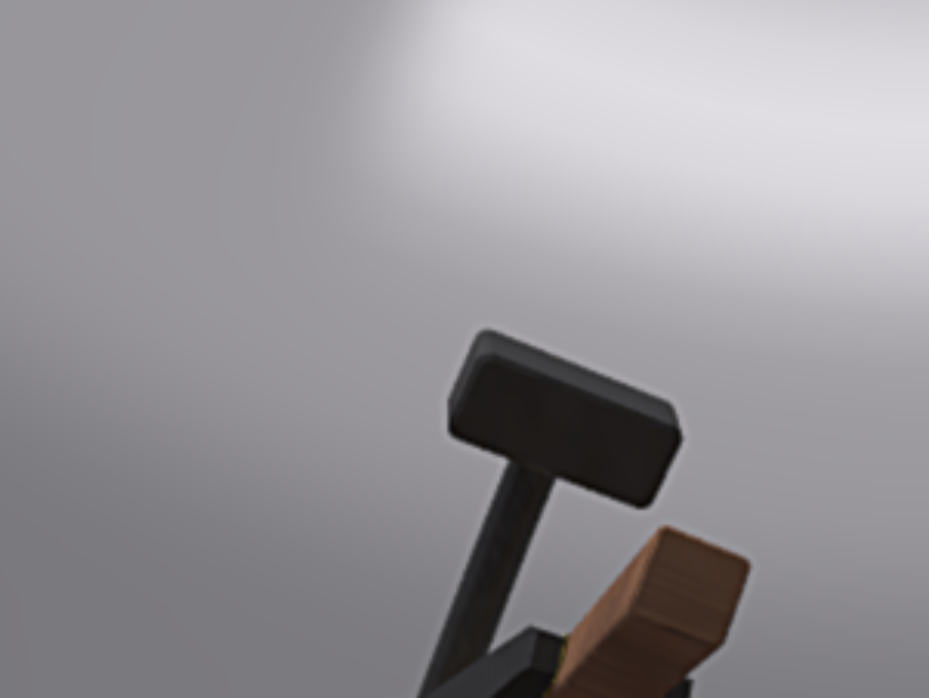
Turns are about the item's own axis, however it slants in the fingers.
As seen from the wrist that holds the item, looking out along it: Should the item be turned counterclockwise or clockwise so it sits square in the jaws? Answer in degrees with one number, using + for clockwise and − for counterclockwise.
+4
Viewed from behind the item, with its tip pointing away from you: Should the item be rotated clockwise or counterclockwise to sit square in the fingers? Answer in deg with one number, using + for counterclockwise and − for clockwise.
-4
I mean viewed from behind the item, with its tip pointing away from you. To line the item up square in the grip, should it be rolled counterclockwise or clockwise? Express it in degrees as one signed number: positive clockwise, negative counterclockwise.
+4
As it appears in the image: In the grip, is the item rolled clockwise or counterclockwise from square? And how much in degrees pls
4° clockwise
